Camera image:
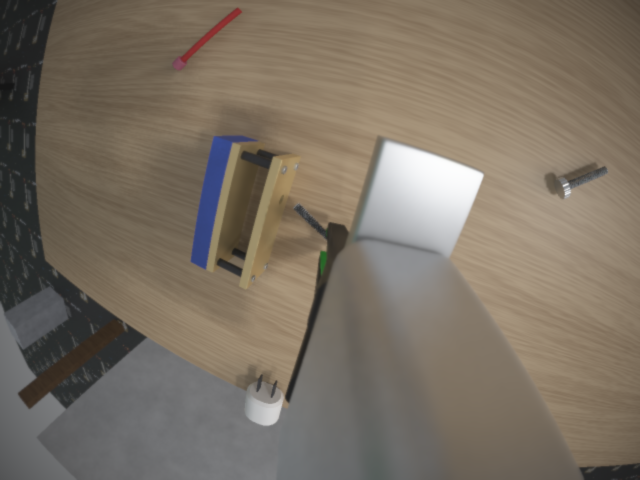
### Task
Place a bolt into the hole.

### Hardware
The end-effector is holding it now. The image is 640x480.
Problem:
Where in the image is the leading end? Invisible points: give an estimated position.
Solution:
(295, 205)
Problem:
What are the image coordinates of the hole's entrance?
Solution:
(281, 199)
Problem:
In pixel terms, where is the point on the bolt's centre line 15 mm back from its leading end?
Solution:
(316, 225)
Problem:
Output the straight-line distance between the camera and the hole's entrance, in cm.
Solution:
16.4 cm
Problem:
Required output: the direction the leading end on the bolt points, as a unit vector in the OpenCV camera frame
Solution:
[-0.71, -0.70, 0.04]
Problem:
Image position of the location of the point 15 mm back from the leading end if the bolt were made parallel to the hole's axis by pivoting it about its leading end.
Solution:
(321, 216)
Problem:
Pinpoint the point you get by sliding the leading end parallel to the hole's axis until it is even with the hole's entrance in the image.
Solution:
(279, 198)
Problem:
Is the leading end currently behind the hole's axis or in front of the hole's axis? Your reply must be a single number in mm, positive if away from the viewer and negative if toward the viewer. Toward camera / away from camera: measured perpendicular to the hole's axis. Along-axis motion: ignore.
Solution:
-4
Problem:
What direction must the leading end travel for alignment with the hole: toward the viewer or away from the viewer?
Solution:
away
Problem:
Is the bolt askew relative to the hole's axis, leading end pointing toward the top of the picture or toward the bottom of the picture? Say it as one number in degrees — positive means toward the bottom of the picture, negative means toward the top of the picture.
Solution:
-22
